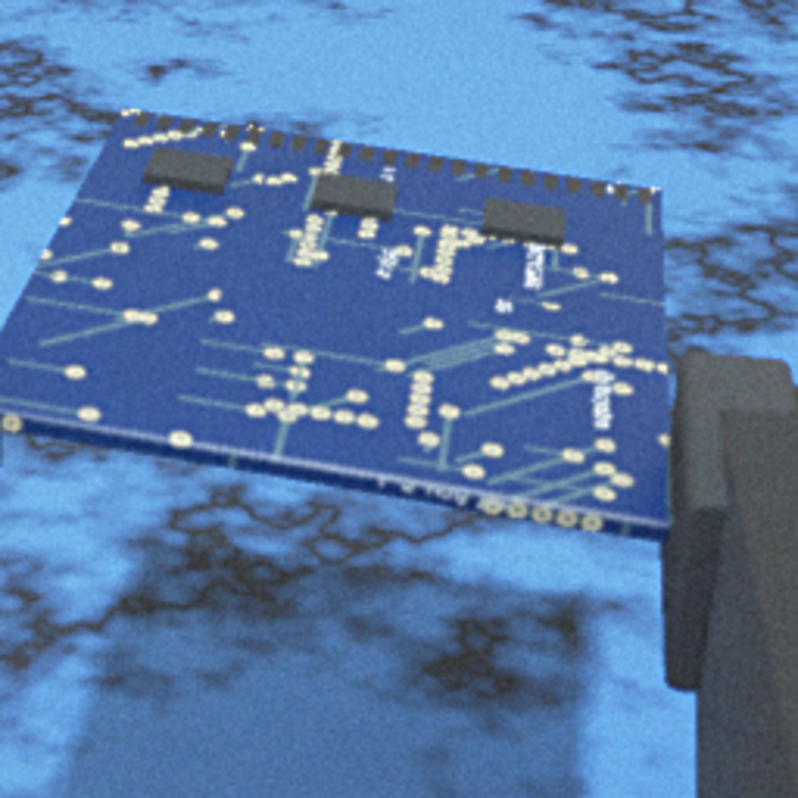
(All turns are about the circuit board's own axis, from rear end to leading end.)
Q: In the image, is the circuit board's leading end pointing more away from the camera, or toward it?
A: away

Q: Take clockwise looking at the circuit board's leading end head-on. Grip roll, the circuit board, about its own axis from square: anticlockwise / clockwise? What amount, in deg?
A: anticlockwise, 5°

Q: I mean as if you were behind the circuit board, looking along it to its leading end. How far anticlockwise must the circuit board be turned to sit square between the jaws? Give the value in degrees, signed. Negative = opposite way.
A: 5
